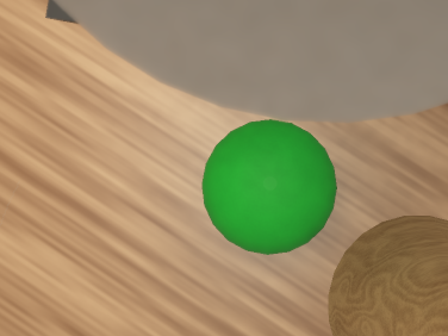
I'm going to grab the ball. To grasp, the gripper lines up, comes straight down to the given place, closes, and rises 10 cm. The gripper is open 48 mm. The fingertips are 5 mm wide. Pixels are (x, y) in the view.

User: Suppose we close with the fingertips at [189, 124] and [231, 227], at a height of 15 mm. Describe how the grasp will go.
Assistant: A finger hits the ball on the way in.
